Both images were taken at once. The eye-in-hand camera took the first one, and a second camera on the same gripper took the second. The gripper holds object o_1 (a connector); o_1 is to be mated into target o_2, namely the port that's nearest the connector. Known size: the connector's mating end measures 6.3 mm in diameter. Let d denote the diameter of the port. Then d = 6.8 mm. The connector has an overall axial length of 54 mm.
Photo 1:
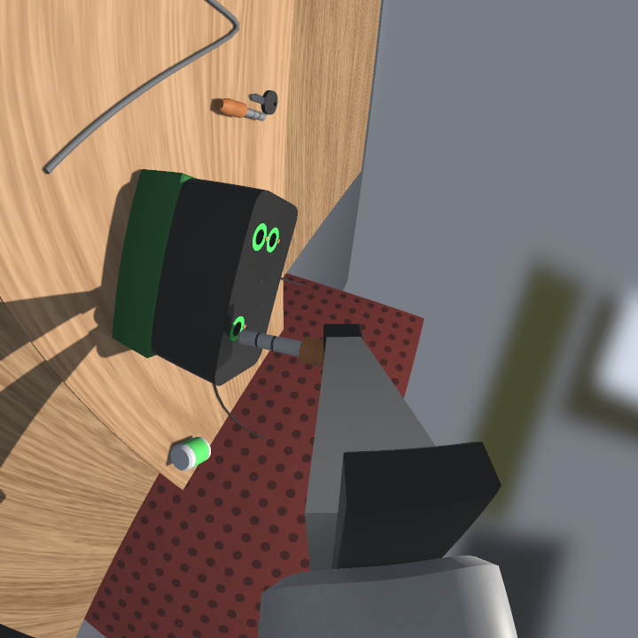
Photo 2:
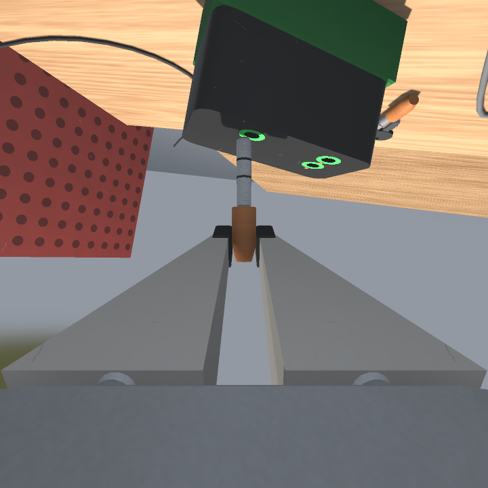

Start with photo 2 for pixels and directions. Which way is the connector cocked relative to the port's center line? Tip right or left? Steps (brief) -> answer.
Tip at x=243, y=138
50 mm back along its center line: x=243, y=253
If it were straight, that would be at x=222, y=251
The difference has a component of 21.0 px right
At about 2.29 px/mm, that's 21.0 / 2.29 = 9.2 mm
Its rear end leans asin(9.2 / 50) = 11° that way, so its tip points left
So: left

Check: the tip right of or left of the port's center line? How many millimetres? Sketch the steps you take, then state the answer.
Tip at x=243, y=138, port at x=251, y=135
Gap along the axis ≈ 2.0 mm
Pushed straight in, it lands at x=244, y=133
Its miss has a component of 7.1 px left
Scale that way ≈ 2.3 px/mm
Offset = 7.1 / 2.3 = 3.1 mm
So: 3.1 mm left
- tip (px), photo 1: x=240, y=336
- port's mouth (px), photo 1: x=237, y=328
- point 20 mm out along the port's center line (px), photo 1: x=278, y=344
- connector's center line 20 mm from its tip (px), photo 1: x=281, y=345
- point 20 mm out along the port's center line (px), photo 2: x=243, y=180
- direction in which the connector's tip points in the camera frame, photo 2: [0.00, -1.00, -0.02]
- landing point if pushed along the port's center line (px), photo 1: x=236, y=334

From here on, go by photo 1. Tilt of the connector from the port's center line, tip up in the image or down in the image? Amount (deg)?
8° down

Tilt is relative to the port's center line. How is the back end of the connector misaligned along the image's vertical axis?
Tilted up
